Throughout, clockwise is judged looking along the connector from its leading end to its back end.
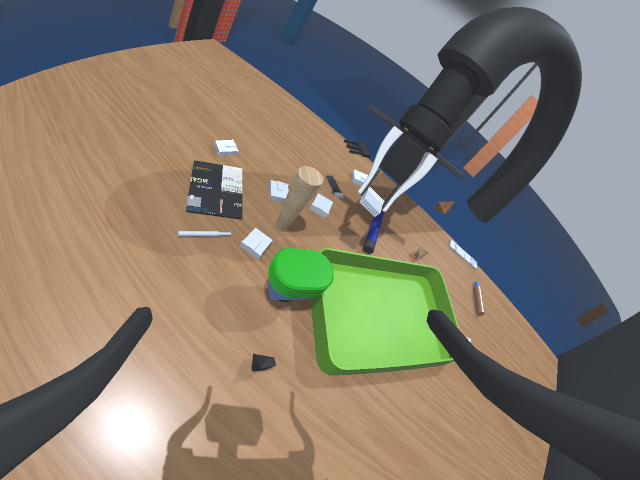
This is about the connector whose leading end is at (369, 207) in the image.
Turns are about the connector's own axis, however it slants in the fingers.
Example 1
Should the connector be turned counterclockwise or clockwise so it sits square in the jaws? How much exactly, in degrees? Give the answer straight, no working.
counterclockwise, 11°

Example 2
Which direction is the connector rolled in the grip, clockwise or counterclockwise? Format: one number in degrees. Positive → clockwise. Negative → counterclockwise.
+11
